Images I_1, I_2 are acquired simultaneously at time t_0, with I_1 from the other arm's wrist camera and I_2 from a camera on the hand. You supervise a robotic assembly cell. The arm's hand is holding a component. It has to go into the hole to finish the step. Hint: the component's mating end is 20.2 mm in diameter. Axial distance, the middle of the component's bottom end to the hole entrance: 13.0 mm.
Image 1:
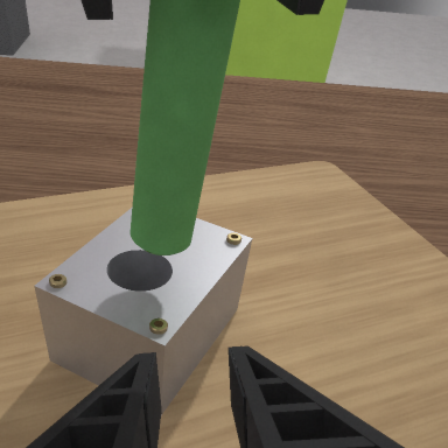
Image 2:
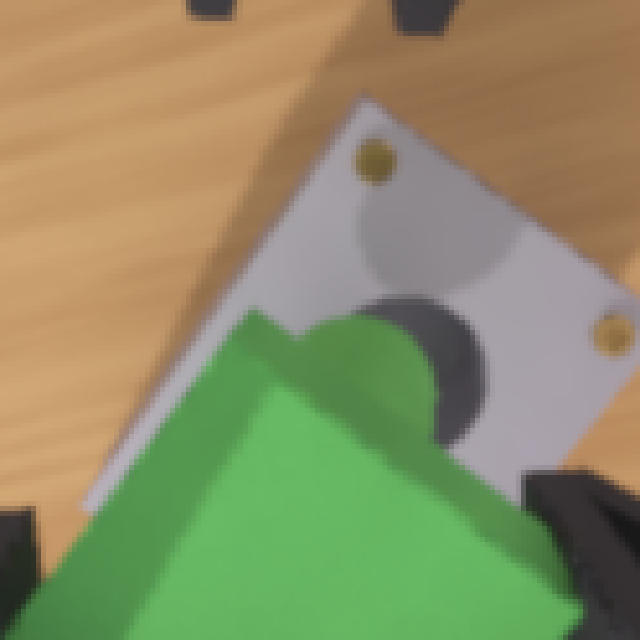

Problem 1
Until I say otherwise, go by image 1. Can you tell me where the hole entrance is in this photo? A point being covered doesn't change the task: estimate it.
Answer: (139, 269)
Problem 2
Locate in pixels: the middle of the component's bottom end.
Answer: (160, 240)
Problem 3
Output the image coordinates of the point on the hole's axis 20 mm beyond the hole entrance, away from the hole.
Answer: (140, 219)
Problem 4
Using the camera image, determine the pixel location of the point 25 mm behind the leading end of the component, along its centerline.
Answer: (170, 168)
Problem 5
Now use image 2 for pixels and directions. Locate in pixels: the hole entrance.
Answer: (402, 380)
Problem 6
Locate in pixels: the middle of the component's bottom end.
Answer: (355, 391)
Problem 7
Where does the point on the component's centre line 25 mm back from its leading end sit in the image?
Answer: (339, 438)
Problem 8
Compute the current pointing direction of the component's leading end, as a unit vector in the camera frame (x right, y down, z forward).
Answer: [0.14, -0.27, 0.95]
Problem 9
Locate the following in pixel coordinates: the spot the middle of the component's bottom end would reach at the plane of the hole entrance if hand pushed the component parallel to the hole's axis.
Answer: (353, 369)
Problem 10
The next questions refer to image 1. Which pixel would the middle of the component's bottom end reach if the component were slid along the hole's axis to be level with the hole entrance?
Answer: (159, 271)
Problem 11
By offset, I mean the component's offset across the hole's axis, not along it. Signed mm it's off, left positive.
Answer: -6.7 mm
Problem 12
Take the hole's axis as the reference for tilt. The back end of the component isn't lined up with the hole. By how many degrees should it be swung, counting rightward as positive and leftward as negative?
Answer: -5°
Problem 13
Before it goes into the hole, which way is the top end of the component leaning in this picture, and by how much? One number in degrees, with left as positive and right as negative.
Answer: -5°
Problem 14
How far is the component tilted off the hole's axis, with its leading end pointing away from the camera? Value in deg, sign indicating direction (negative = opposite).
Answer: 1
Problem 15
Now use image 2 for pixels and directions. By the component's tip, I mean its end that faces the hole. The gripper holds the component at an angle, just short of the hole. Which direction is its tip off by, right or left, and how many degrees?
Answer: Right, 5 degrees
